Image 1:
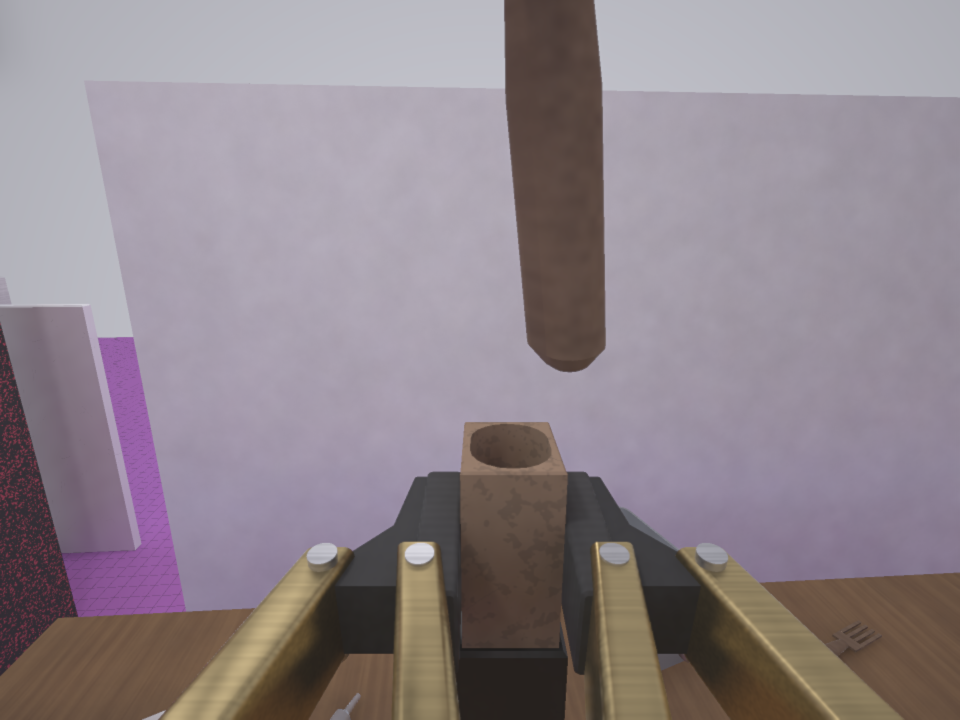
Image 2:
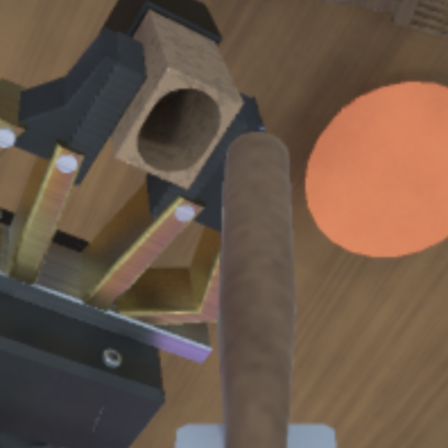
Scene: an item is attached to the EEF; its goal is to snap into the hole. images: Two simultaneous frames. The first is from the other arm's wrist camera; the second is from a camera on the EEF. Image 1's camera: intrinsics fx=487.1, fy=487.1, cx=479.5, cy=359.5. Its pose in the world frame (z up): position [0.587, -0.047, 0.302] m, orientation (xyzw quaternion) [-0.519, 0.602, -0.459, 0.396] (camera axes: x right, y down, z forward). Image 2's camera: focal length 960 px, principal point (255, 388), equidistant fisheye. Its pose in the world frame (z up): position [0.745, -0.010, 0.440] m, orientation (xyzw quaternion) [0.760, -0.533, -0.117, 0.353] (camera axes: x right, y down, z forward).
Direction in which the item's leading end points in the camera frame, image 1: [0.12, 0.90, 0.43]
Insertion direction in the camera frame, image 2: [-0.20, -0.66, 0.73]
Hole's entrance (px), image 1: (509, 443)
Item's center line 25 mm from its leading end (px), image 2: (256, 235)
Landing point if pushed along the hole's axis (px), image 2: (241, 125)
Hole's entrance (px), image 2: (178, 130)
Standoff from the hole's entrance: 14 mm
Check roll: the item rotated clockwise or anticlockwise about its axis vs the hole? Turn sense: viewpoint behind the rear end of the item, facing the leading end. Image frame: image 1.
Anticlockwise
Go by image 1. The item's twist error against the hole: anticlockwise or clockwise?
The twist error is anticlockwise.
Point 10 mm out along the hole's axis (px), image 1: (510, 394)
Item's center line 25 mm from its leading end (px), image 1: (559, 233)
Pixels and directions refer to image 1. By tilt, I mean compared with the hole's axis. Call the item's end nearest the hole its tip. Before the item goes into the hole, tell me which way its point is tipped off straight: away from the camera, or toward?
Away
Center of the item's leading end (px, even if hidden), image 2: (256, 157)
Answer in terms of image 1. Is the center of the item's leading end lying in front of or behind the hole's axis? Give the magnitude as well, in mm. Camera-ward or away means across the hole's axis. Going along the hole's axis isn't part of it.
Behind, 8 mm
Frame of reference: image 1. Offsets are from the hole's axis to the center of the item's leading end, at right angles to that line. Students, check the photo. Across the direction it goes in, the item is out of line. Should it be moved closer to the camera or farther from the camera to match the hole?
Closer
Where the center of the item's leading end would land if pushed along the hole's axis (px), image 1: (562, 429)
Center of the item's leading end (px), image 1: (566, 361)
